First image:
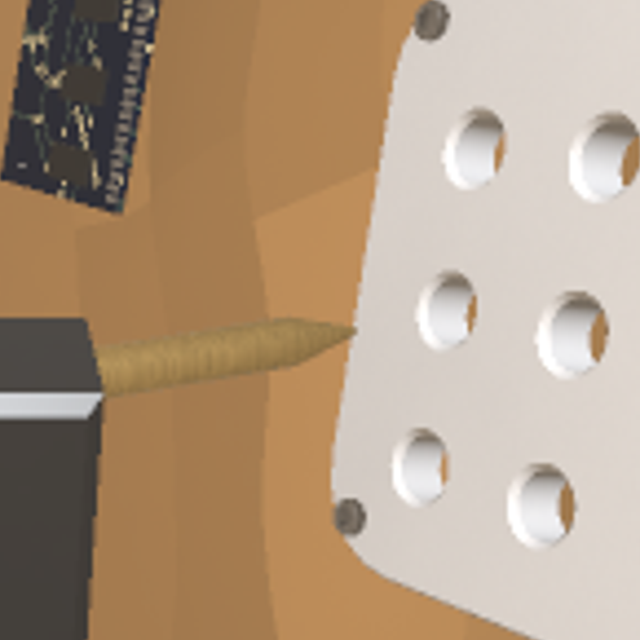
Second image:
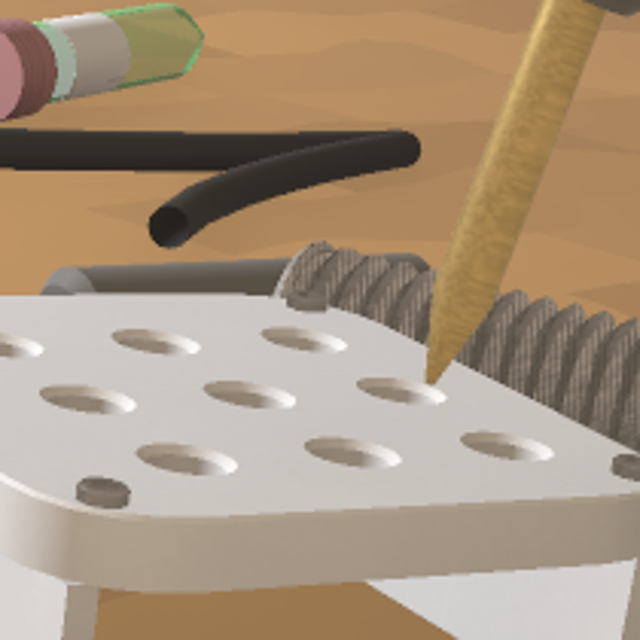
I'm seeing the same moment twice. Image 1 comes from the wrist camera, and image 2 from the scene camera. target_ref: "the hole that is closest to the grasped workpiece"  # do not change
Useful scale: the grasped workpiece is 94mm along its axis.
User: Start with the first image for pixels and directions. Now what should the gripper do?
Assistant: Tilt the grasped workpiece's back end 12° up in the image and 4° toward the camera, pivoting on its leading end. Shift the grasped workpiece 2.9 mm up in the image and 5.2 mm toward the camera. Then push it straight in.
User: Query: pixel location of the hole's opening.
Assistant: (446, 311)
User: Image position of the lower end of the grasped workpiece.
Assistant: (354, 331)
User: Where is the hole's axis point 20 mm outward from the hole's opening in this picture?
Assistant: (296, 298)
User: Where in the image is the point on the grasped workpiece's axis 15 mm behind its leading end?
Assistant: (234, 351)
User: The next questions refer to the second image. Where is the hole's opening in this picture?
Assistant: (352, 452)
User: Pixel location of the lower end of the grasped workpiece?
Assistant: (428, 384)
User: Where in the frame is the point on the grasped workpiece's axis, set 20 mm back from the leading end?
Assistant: (513, 163)
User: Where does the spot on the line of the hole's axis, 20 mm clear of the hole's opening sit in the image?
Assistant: (386, 227)
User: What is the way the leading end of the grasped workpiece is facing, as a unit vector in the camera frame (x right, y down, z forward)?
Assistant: [-0.35, 0.88, 0.32]
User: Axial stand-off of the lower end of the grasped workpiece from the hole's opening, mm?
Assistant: 7.6 mm
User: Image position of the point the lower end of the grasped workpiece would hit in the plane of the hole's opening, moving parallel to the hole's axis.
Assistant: (415, 468)
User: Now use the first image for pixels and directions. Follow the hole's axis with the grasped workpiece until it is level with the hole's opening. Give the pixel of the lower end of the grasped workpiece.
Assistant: (409, 335)
